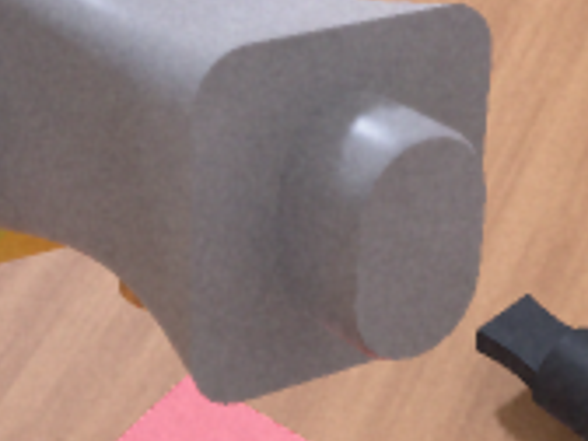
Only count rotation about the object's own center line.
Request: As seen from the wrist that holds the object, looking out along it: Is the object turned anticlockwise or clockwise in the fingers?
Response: anticlockwise
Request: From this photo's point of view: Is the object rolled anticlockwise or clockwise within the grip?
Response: clockwise
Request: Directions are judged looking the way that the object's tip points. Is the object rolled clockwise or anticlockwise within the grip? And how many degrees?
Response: anticlockwise, 15°
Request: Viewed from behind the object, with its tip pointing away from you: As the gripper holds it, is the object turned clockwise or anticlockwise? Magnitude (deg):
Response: anticlockwise, 15°
